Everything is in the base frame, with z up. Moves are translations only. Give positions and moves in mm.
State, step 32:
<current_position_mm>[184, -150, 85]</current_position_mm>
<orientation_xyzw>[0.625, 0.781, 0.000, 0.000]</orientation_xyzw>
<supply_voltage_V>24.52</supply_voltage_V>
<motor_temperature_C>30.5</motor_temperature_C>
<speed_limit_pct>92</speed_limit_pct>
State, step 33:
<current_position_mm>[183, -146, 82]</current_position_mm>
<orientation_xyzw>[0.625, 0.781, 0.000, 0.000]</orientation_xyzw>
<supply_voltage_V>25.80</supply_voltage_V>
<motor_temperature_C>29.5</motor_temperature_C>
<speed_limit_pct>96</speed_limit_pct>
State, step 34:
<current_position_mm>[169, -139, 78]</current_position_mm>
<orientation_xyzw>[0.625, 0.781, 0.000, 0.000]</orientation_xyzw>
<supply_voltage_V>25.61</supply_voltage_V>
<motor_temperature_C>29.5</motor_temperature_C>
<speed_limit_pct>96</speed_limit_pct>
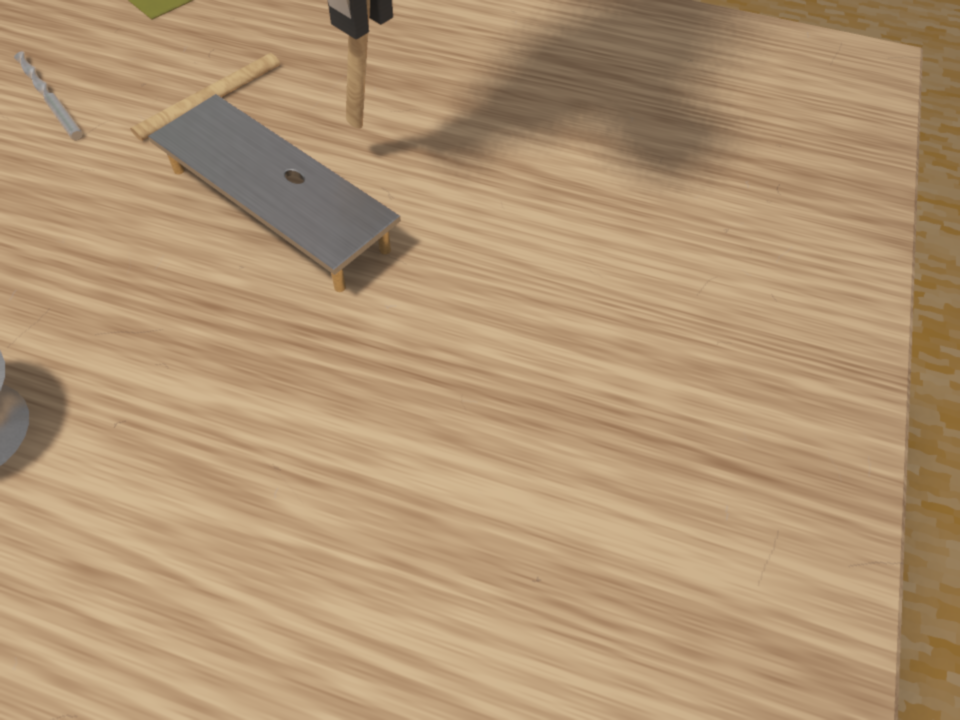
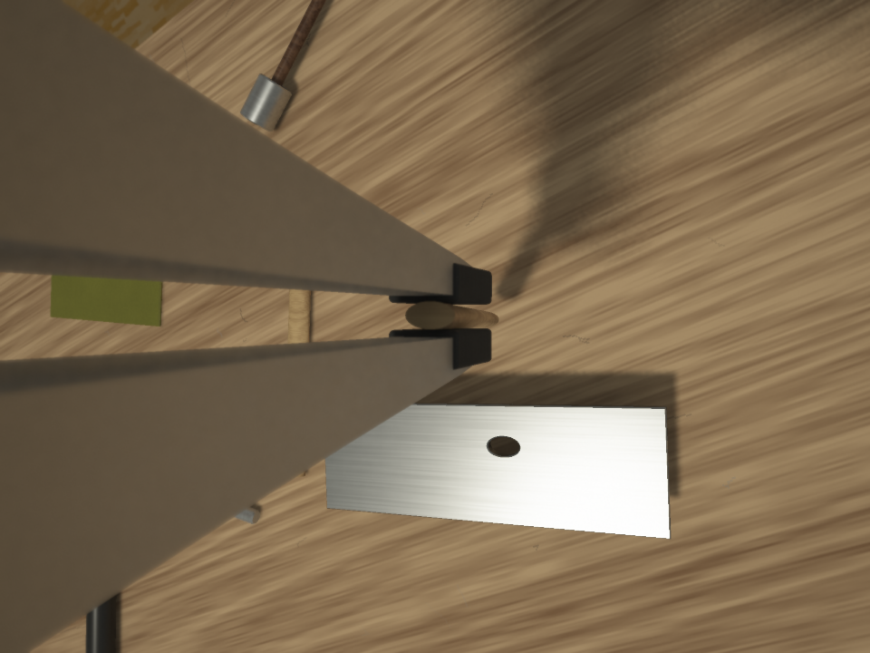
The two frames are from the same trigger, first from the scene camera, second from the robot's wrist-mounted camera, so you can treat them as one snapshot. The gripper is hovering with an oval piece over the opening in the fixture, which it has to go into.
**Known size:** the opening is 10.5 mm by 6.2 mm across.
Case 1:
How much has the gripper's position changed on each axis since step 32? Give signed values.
[-15, 11, -7]

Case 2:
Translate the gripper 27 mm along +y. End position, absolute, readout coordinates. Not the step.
[169, -112, 78]
